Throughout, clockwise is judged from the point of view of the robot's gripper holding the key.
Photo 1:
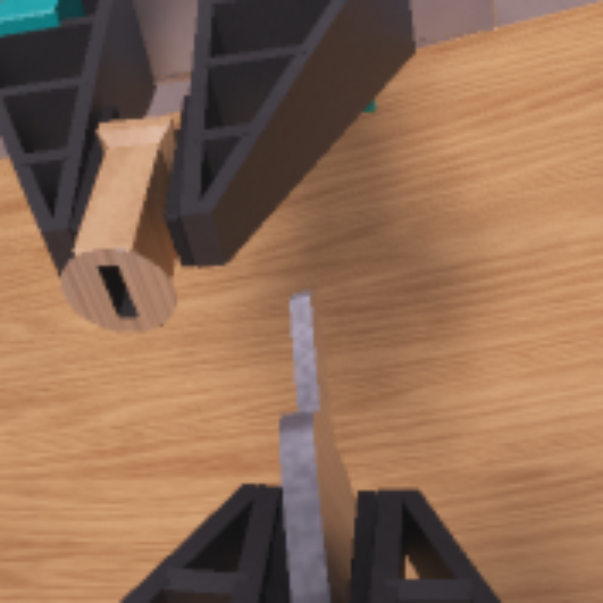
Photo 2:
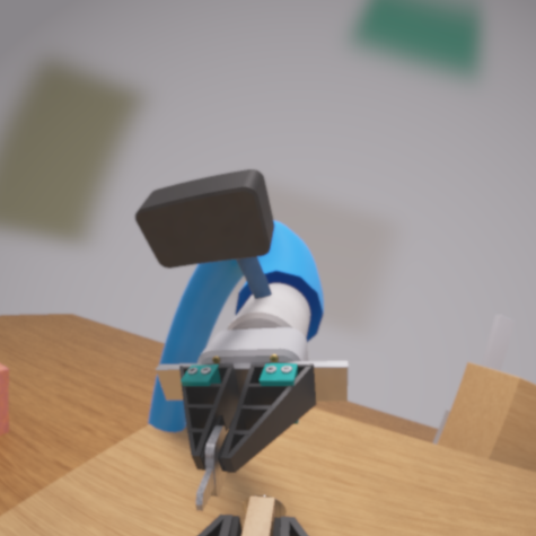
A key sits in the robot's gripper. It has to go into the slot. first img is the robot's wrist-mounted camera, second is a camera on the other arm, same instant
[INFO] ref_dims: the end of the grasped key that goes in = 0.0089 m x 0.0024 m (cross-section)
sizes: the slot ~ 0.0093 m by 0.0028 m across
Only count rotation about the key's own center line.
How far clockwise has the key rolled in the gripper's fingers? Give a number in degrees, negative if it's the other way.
-5
